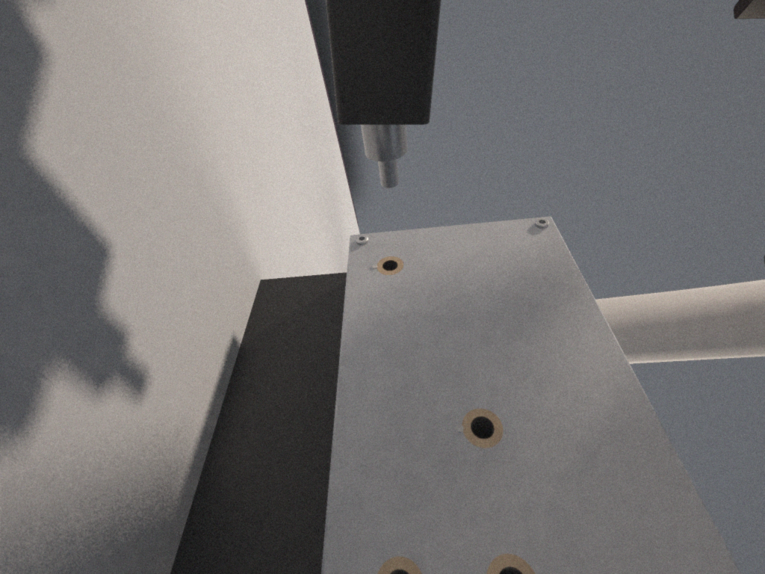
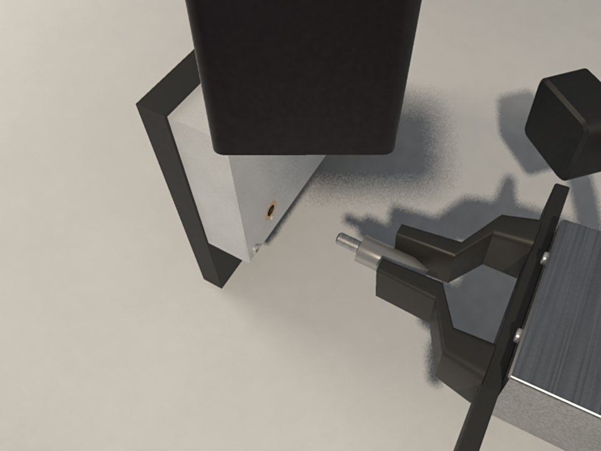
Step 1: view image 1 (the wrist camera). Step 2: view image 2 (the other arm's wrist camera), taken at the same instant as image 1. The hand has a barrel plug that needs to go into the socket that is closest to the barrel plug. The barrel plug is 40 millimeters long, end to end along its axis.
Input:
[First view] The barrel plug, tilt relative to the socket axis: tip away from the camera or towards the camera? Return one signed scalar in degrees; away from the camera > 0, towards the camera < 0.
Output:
0
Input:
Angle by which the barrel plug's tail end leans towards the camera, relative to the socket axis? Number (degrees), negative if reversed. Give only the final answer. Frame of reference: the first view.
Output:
0
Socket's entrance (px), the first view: (390, 265)
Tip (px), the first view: (390, 185)
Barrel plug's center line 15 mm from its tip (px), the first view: (384, 137)
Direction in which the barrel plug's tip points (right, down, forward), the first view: [0.11, 0.68, 0.73]
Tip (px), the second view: (337, 237)
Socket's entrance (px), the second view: (270, 210)
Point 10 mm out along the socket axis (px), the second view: (289, 219)
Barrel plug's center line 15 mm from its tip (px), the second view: (369, 252)
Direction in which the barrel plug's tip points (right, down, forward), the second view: [-0.87, -0.41, 0.28]
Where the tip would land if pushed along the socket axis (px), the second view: (270, 206)
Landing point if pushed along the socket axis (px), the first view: (398, 265)
